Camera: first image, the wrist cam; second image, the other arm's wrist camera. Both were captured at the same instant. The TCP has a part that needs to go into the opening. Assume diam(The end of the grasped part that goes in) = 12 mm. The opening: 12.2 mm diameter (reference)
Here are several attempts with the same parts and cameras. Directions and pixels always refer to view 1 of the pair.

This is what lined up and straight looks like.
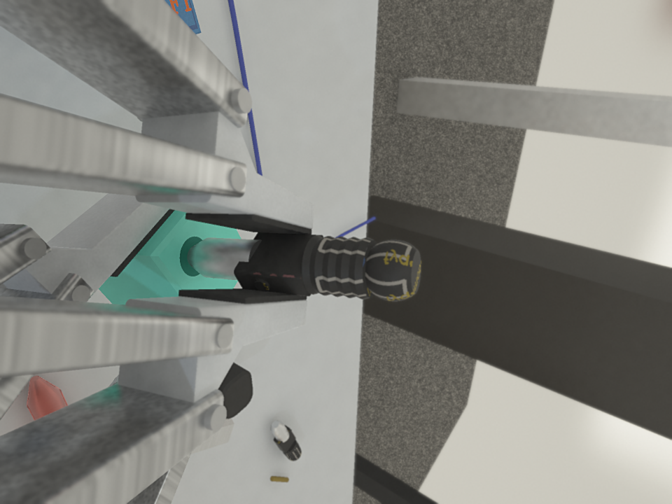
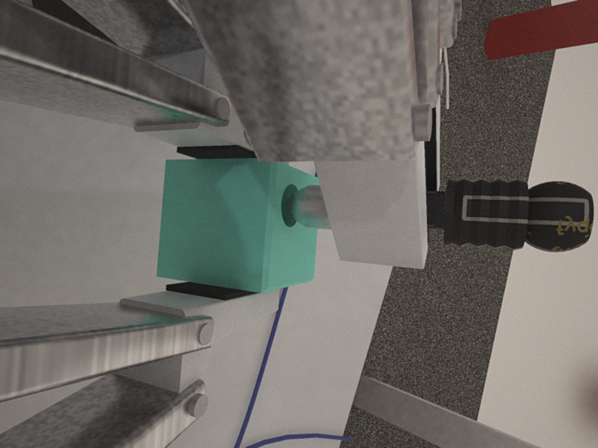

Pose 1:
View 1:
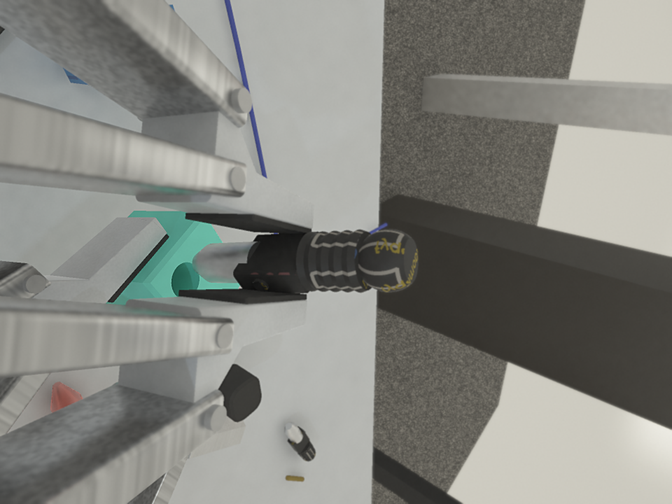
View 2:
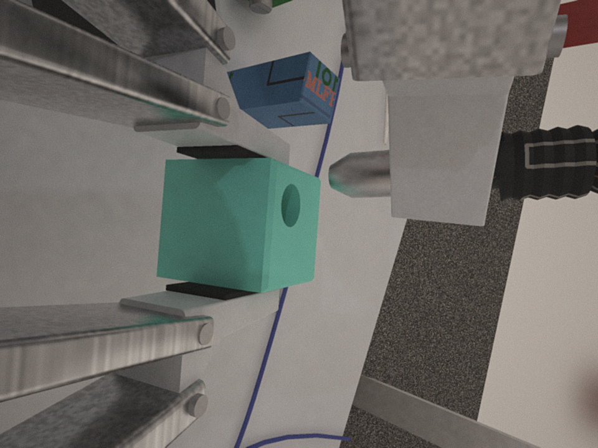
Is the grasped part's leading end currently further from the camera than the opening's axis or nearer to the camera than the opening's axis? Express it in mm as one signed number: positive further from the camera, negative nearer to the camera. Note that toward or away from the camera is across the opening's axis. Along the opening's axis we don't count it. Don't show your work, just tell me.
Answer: -6.0

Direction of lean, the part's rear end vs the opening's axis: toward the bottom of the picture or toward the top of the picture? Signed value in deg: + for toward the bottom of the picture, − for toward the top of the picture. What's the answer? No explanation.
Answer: -4

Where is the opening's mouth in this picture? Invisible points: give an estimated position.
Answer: (185, 280)

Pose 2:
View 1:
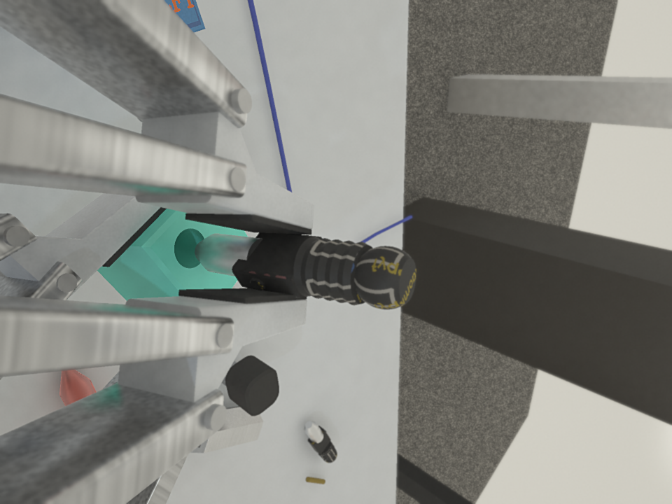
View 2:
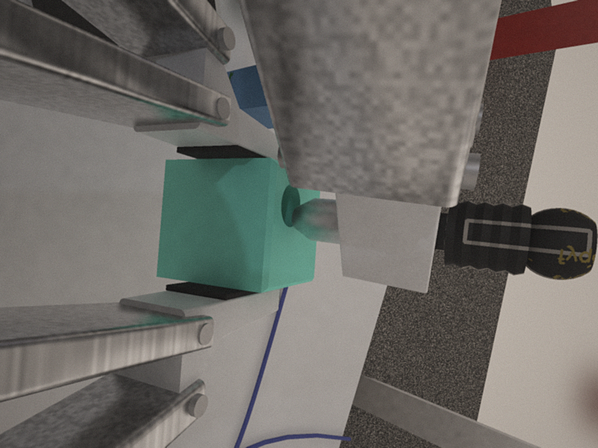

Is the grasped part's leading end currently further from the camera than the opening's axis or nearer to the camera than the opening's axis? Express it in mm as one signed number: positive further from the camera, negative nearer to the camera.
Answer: 3.8

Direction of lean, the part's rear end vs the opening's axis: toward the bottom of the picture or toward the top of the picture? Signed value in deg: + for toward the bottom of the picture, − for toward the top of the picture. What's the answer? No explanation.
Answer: 3

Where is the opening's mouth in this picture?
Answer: (190, 248)

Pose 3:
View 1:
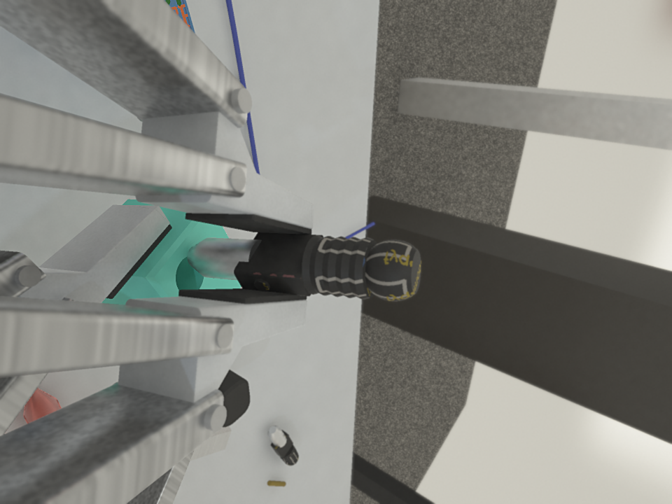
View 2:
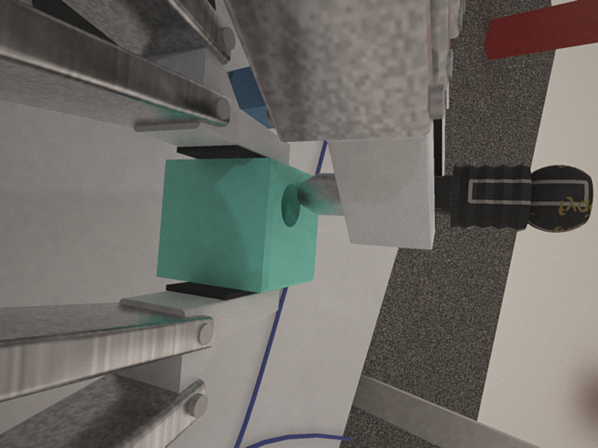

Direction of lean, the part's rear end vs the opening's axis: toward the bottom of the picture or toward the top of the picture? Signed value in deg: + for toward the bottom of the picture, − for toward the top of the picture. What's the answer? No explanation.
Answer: -1

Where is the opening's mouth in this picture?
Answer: (190, 275)
